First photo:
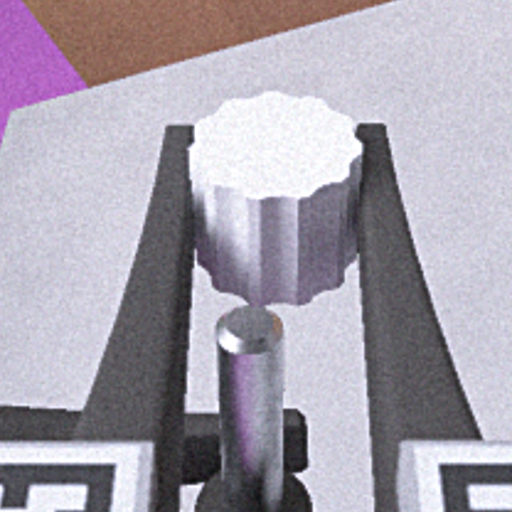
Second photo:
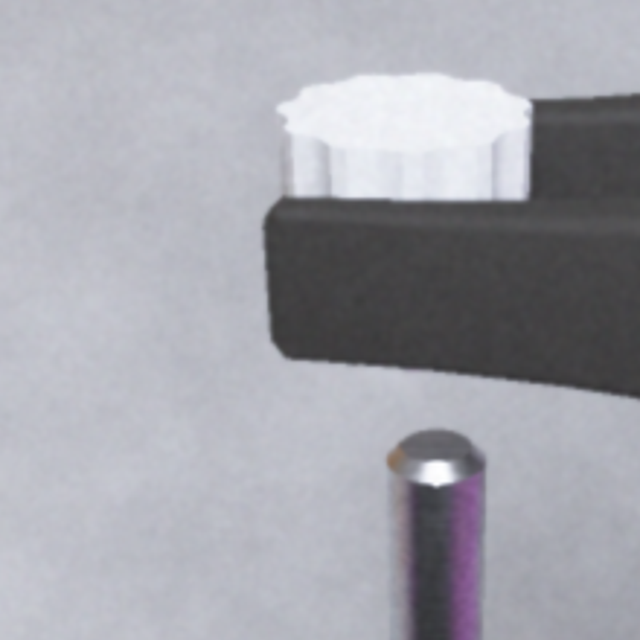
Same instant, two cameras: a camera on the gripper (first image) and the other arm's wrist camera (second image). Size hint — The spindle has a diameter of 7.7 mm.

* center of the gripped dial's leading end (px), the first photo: (276, 250)
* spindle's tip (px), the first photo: (249, 322)
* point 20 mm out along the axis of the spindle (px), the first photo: (246, 186)
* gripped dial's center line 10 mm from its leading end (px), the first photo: (275, 180)
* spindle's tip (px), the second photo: (436, 445)
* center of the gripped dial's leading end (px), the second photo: (407, 319)
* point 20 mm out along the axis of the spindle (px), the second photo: (436, 180)
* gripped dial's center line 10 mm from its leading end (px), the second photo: (406, 183)
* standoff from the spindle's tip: 9 mm
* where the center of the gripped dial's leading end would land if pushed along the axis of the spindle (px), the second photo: (408, 425)
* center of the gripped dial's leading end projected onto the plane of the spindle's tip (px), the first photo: (276, 306)

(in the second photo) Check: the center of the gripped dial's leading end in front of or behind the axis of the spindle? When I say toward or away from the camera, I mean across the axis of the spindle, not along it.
behind

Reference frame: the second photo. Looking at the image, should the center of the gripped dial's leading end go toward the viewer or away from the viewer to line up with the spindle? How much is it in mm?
3 mm toward

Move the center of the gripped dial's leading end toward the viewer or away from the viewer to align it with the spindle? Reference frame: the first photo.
toward

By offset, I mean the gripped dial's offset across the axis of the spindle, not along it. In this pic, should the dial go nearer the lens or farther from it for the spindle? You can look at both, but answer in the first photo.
Nearer
